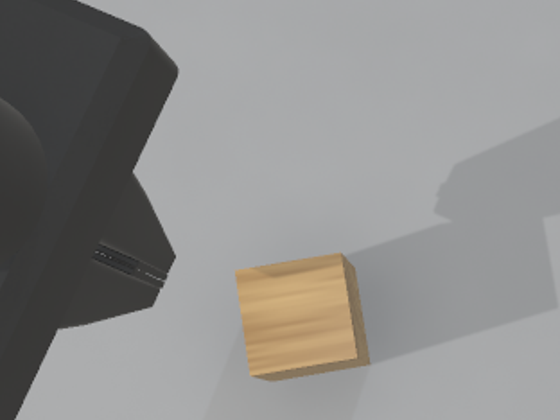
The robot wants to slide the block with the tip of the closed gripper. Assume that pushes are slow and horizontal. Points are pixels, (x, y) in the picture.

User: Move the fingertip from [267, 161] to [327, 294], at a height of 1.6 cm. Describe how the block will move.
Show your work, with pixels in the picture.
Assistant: In the picture, it goes mostly down.
The center of mass is at [305, 319].
The push's line passes right of the center of mass.
Pushing down, right of the center of mass, turns it clockwise.
Answer: It slides, and turns clockwise by about 30° (seen from above).
